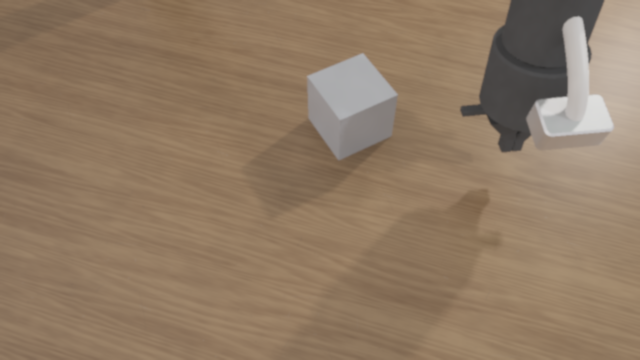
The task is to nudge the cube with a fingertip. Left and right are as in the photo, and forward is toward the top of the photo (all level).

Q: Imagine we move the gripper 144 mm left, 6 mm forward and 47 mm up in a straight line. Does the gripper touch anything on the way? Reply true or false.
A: false
